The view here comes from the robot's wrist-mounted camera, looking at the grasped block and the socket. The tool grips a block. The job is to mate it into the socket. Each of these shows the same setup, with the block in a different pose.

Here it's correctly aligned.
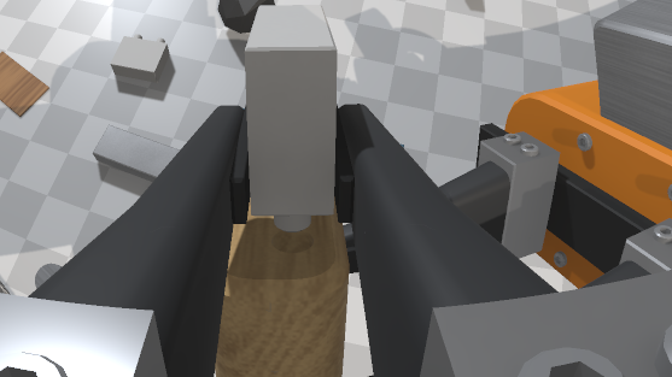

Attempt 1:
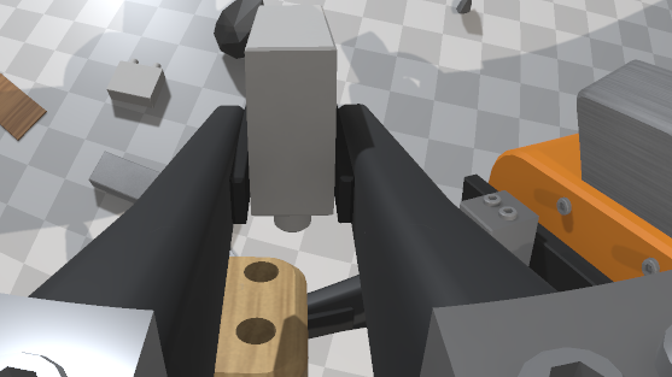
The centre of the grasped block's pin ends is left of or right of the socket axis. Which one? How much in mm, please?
right, 6.6 mm
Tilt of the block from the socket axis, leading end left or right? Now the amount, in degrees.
0°

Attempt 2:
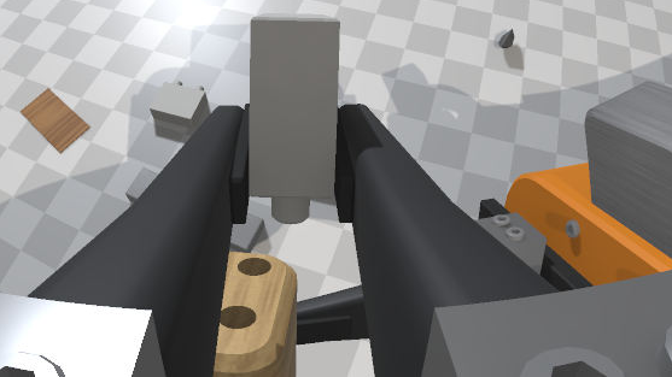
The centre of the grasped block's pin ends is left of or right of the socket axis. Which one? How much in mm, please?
right, 8.3 mm
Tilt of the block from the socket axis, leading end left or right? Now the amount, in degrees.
left, 1°

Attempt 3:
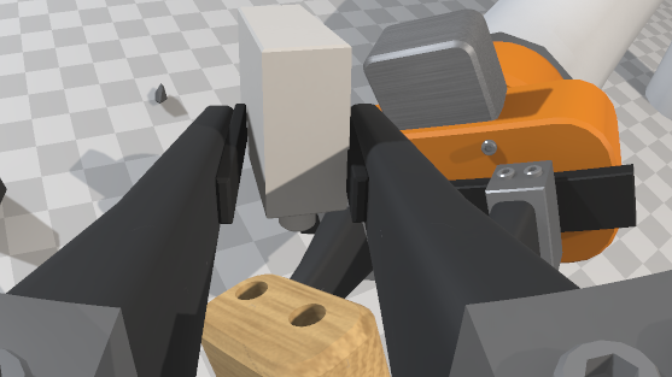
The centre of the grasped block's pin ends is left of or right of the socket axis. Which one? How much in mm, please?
right, 7.7 mm
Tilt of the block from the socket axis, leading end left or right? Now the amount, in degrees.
left, 13°

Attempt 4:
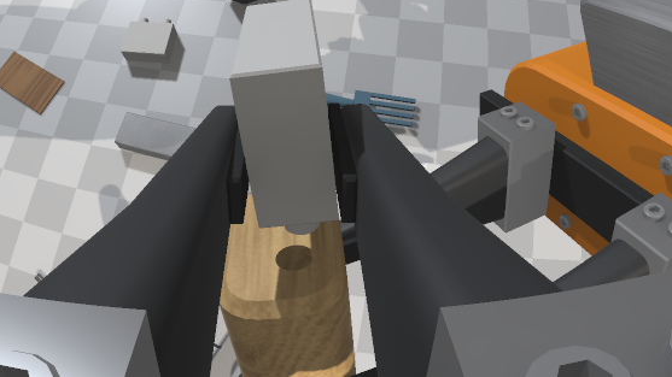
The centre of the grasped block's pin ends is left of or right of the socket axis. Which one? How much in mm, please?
right, 2.3 mm
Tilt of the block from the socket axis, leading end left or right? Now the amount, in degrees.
0°

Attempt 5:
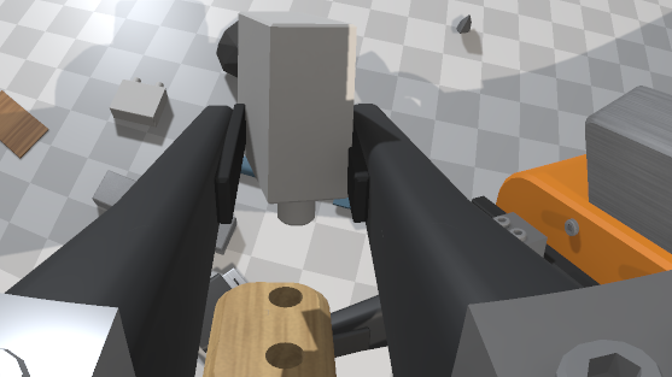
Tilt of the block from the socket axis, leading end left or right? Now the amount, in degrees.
left, 2°

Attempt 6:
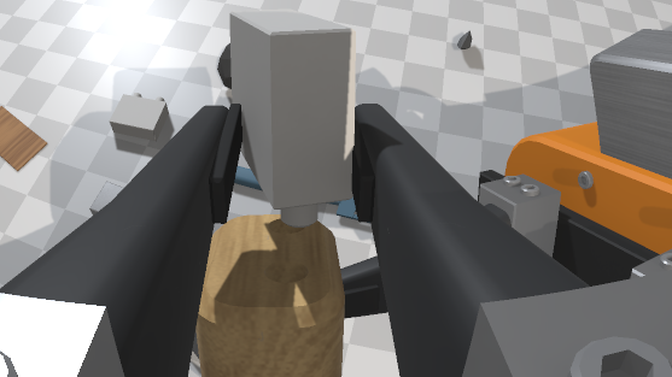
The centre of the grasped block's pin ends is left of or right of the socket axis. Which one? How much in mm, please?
left, 0.1 mm
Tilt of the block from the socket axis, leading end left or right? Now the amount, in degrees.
0°
